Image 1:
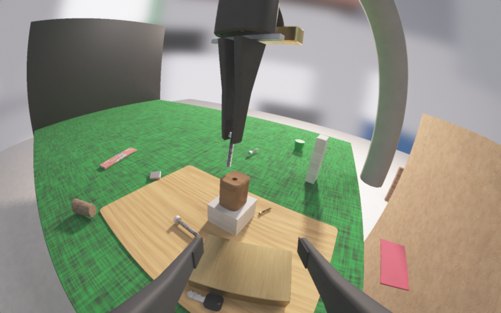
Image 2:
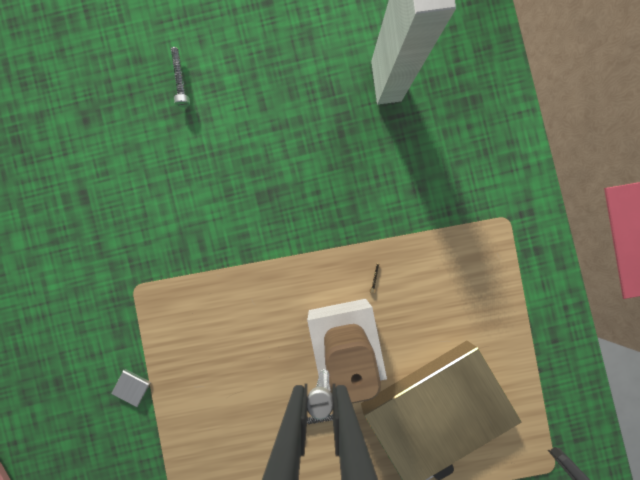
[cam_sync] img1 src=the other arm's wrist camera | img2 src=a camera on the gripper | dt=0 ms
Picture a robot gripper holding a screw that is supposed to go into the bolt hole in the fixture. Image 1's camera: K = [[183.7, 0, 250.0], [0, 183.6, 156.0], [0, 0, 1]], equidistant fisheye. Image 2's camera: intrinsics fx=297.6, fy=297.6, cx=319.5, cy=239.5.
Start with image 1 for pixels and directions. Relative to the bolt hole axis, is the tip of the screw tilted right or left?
Left
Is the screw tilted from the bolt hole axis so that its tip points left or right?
Left
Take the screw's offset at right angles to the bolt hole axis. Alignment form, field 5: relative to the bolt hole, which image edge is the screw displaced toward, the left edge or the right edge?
Left edge
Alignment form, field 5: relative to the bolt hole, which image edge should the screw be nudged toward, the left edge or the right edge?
Right edge
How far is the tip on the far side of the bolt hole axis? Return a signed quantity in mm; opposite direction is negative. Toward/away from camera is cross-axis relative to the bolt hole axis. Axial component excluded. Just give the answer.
17.6
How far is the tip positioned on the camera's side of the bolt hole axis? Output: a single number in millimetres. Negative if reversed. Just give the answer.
-17.6
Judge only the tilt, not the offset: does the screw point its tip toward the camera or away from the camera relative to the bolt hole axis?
Toward
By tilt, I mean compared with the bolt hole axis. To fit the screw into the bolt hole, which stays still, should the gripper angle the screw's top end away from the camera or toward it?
Angle the top end 9 degrees toward the camera.
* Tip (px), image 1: (228, 166)
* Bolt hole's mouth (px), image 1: (234, 179)
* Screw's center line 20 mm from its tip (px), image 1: (230, 152)
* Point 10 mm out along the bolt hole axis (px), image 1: (235, 172)
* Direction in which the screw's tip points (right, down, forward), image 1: [-0.18, 0.95, 0.26]
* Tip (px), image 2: (324, 374)
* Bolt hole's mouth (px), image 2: (356, 379)
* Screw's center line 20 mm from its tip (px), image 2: (322, 386)
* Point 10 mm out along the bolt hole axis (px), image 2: (358, 387)
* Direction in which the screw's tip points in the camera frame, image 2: [0.06, 0.16, 0.99]
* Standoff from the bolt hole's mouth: 7.1 mm
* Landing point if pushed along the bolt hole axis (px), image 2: (324, 369)
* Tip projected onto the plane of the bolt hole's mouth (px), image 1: (227, 171)
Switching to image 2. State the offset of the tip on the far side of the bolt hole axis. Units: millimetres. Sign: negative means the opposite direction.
-8.8
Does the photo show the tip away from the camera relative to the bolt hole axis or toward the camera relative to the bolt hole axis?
Toward
